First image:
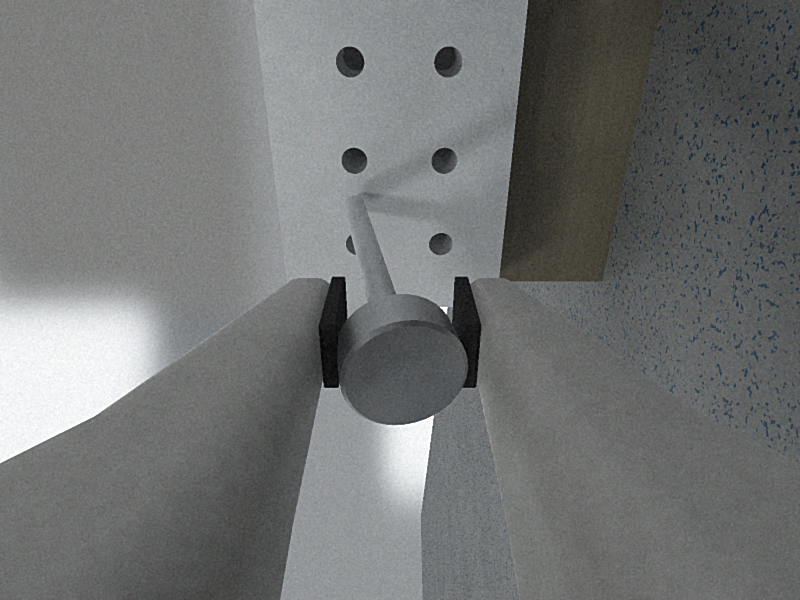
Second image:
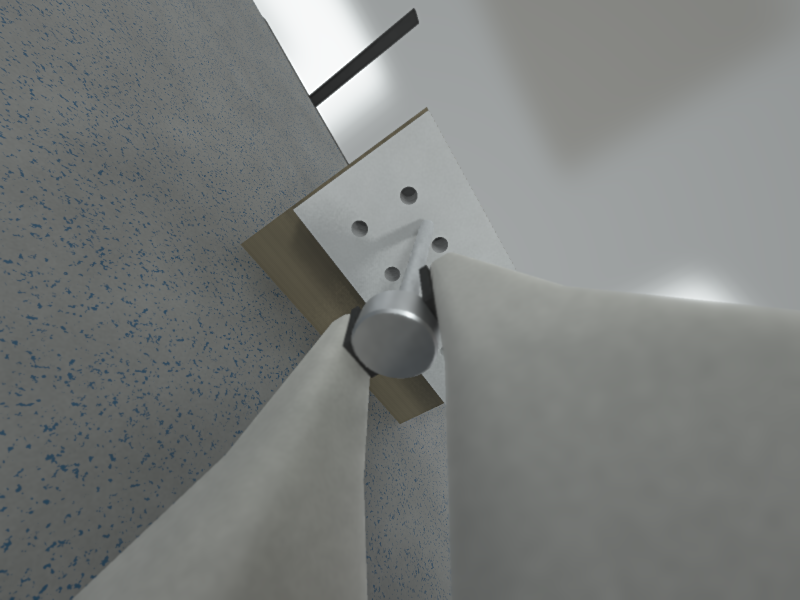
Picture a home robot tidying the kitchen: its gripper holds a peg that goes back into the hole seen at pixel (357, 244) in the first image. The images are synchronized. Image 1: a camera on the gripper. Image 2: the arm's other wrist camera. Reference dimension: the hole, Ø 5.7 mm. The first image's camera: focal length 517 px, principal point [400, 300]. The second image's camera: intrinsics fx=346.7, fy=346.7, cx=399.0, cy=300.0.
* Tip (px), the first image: [354, 204]
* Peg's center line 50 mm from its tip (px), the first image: [389, 322]
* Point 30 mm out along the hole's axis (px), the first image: [346, 307]
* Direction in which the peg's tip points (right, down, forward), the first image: [-0.17, -0.48, 0.86]
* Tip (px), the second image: [427, 225]
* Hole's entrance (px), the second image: [408, 195]
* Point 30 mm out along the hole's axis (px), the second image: [410, 217]
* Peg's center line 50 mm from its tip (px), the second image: [404, 308]
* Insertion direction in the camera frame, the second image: [0.01, -0.45, 0.90]
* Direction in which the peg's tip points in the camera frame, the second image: [0.16, -0.52, 0.84]
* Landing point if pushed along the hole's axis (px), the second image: [426, 223]
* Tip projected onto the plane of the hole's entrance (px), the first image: [355, 200]
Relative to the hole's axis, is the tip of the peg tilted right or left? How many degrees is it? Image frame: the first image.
Left, 10 degrees
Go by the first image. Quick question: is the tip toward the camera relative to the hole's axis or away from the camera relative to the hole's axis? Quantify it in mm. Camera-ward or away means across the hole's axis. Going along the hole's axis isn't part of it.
Toward, 11 mm
